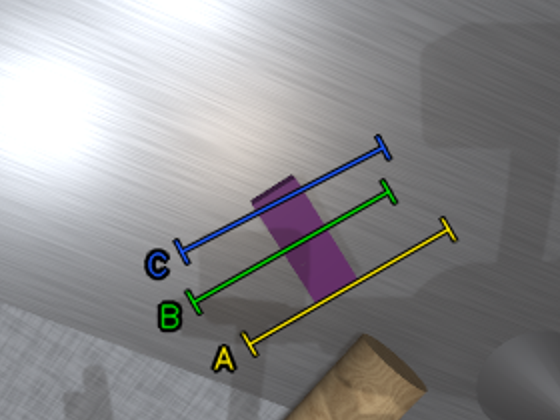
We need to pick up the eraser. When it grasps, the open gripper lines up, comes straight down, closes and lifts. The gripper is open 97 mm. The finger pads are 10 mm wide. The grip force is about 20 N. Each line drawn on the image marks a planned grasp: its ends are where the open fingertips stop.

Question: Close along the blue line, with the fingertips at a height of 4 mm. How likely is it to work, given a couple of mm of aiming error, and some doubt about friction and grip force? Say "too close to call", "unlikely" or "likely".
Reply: likely
